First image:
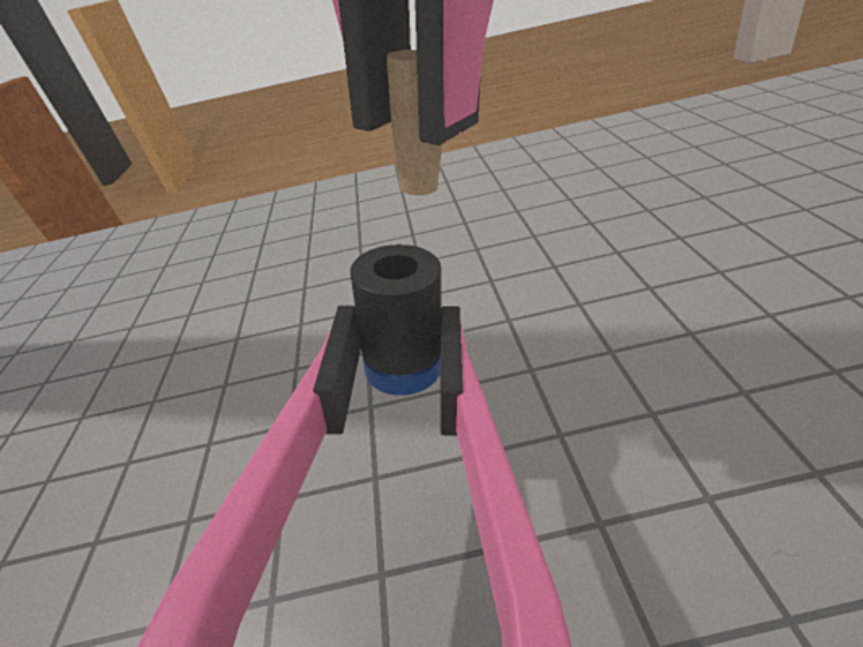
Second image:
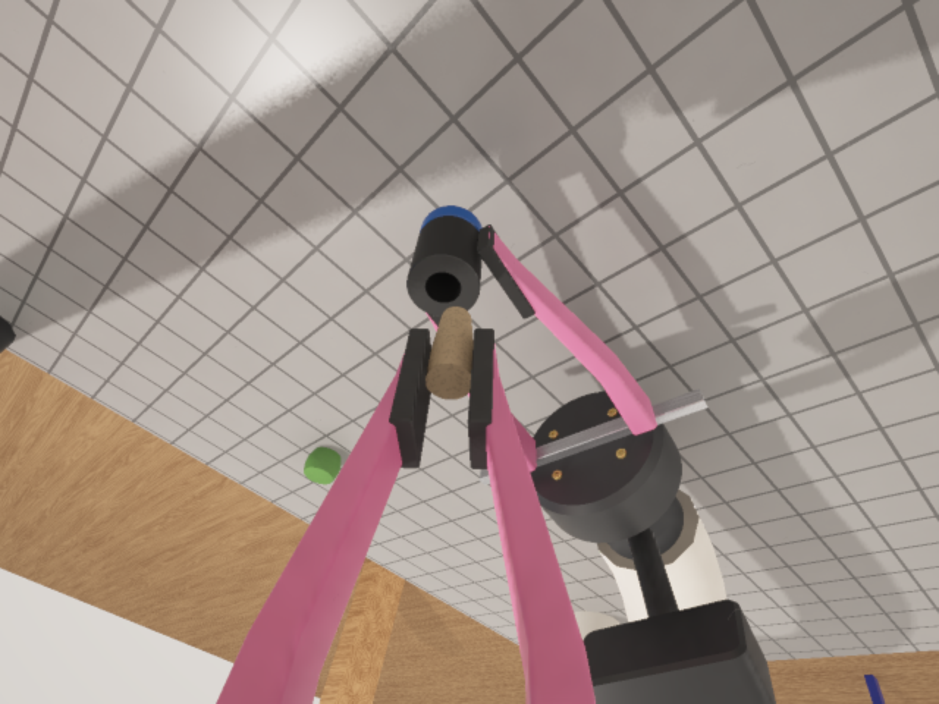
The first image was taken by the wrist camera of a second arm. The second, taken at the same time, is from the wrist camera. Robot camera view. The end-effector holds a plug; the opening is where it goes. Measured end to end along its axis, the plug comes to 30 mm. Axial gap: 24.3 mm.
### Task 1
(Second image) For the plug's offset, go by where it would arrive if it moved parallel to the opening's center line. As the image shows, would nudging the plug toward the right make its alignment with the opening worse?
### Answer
Yes
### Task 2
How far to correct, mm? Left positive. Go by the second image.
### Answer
5.9 mm
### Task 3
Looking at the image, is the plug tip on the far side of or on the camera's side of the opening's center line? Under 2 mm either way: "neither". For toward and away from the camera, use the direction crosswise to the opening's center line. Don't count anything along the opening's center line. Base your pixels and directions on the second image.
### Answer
Camera's side
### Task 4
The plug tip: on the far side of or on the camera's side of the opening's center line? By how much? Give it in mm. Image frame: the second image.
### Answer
4.8 mm to the camera's side
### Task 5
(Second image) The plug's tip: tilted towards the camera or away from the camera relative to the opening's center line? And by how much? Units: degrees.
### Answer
1° away
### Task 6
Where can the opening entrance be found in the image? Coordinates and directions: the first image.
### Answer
(395, 266)
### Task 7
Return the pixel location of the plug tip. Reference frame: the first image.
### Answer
(419, 187)
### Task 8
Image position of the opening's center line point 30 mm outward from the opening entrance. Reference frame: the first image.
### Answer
(388, 165)
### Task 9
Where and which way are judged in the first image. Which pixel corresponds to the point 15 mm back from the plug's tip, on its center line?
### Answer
(418, 127)
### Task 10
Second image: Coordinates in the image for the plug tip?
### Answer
(456, 319)
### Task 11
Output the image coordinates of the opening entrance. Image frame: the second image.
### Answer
(443, 287)
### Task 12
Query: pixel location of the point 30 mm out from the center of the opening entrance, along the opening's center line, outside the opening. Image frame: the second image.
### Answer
(434, 339)
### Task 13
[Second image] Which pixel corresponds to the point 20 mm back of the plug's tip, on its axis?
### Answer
(452, 358)
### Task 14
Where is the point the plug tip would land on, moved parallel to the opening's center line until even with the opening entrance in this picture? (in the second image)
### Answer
(461, 279)
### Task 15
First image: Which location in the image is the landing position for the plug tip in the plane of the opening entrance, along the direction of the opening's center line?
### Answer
(421, 267)
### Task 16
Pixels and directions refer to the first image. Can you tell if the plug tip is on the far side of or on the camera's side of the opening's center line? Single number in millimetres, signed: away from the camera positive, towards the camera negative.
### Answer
-1.0
